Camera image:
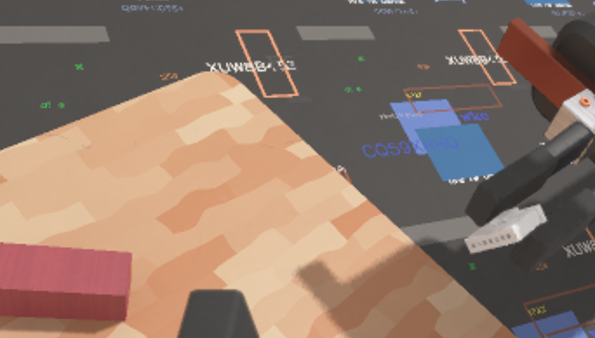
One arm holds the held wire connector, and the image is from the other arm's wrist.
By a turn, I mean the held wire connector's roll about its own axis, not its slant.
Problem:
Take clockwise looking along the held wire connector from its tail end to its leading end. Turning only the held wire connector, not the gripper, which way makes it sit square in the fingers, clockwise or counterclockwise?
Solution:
clockwise
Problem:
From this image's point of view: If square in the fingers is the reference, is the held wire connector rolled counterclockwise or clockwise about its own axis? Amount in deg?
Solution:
30 degrees clockwise
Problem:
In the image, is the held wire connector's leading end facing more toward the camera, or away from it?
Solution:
toward
